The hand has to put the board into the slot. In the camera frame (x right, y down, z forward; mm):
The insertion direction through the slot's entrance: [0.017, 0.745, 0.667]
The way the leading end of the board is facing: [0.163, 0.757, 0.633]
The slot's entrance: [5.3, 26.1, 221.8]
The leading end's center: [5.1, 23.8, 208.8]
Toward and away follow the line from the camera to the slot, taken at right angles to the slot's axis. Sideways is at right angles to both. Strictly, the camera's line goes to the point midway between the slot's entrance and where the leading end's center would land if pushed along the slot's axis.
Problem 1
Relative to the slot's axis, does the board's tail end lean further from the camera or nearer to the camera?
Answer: further
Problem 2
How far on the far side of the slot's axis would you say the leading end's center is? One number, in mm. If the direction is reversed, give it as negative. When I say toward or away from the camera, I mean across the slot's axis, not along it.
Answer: -8.2
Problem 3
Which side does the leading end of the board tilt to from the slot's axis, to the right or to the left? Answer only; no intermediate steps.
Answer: right
